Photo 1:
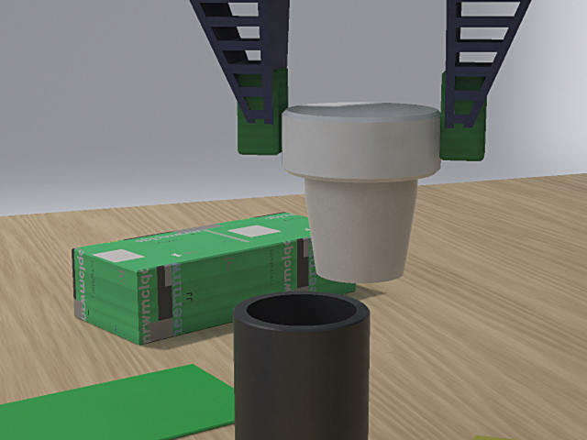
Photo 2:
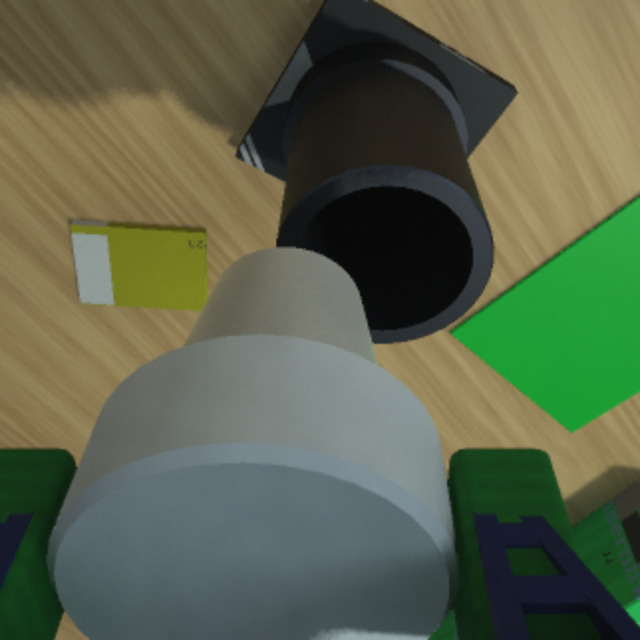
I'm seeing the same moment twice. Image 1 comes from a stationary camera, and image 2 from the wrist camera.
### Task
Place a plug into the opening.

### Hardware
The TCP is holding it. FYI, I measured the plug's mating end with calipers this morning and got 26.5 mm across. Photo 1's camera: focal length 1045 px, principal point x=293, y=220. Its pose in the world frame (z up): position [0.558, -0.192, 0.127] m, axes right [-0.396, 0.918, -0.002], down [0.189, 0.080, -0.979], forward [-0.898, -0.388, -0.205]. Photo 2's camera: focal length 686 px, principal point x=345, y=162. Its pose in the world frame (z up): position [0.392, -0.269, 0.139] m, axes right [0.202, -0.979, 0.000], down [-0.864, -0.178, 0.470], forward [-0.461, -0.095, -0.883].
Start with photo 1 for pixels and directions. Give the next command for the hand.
Shift the plug 14.1 mm to the left and 1.7 mm further from the camera. Then push it straight in.
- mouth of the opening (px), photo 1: x=301, y=309
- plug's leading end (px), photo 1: x=359, y=271
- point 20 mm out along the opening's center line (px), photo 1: x=301, y=229
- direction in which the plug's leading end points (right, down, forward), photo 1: [0.00, 0.98, 0.20]
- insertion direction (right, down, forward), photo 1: [0.00, 0.98, 0.20]
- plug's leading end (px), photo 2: x=286, y=309
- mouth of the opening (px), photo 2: x=384, y=262
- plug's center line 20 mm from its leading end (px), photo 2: x=273, y=424
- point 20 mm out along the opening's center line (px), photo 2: x=392, y=357
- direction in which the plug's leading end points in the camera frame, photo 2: [0.00, -0.47, 0.88]
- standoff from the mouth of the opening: 10.0 mm
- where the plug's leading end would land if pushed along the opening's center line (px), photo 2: x=291, y=265
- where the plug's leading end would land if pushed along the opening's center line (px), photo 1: x=359, y=311
